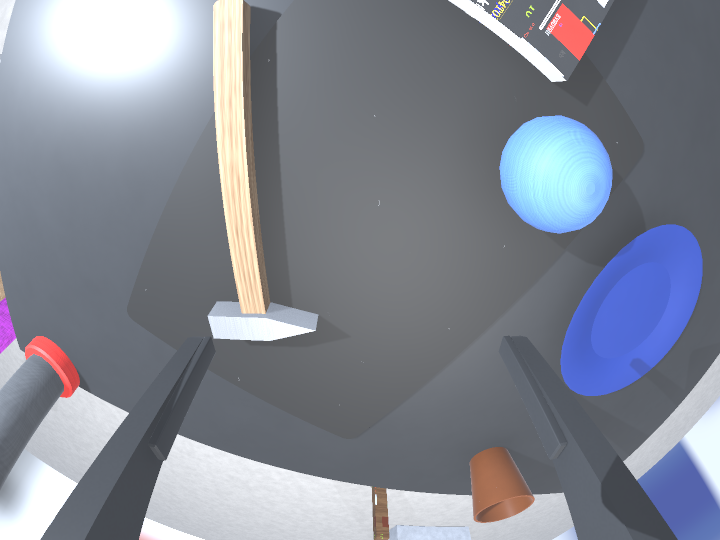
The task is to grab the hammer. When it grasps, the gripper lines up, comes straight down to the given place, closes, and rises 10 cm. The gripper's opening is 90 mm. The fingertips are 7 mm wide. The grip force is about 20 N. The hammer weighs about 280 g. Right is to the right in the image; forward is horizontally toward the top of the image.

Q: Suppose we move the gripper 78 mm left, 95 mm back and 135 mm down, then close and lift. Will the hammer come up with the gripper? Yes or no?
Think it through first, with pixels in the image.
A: Open fingertips: (211, 328) and (316, 331)
Their height above the table: 7 mm
Way in: clear.
The fingers overlap it by 14 mm from their tips.
They meet a corner or a slope.
That's too steep for friction to hold.
Answer: No
